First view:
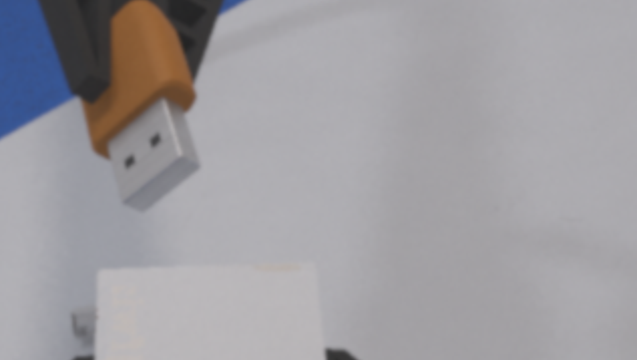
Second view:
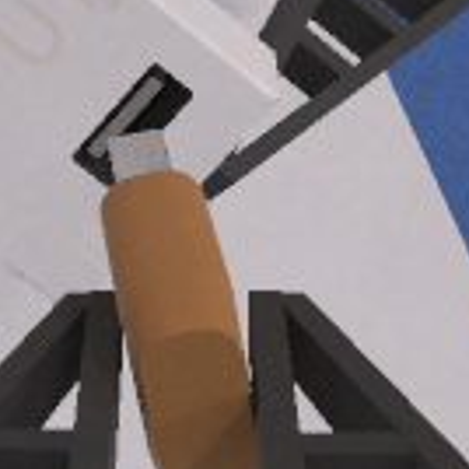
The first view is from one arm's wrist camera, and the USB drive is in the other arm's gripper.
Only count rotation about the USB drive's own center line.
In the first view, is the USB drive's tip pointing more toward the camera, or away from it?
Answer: Toward

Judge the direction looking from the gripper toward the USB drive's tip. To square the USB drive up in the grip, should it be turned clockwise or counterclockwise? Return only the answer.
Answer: Clockwise

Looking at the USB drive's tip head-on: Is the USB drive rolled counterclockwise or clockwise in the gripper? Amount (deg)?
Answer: 8.8° clockwise

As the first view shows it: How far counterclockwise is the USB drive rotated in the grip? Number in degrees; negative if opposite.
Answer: -8.8

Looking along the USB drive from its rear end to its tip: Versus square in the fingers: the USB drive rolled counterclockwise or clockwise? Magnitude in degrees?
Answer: 8.8° counterclockwise
